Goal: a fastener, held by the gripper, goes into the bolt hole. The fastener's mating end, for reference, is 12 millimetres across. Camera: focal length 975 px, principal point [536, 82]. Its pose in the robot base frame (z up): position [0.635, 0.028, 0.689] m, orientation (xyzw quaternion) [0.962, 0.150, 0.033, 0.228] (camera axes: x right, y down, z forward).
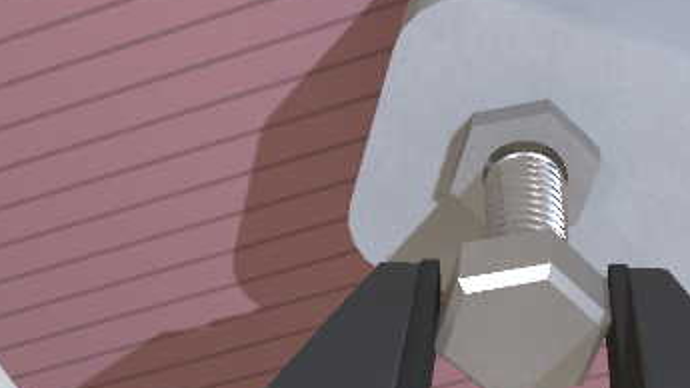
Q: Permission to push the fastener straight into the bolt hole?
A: Yes. It's lined up and straight, so slide it straight in.
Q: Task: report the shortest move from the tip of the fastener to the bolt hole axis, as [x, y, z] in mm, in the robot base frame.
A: [-0.1, 0.0, 0.0]
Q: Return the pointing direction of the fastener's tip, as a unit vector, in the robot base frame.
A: [0.00, 0.00, -1.00]
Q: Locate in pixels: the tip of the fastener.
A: [525, 184]
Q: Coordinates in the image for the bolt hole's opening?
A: [525, 177]
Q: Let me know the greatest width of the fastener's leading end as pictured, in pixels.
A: 78 px
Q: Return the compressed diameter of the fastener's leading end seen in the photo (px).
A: 66 px
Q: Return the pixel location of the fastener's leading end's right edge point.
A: [564, 185]
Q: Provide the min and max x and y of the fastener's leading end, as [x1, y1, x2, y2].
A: [486, 150, 564, 216]
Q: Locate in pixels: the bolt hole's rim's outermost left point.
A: [482, 176]
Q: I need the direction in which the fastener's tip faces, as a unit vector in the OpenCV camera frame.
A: [0.00, -0.45, 0.89]
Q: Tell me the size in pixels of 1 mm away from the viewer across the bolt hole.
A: 5.7
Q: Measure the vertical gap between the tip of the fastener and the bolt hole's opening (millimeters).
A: 1.8 mm
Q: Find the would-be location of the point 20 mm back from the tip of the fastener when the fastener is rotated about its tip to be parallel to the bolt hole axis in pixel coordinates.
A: [523, 268]
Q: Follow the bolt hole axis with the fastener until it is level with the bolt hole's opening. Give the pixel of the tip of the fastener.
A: [525, 177]
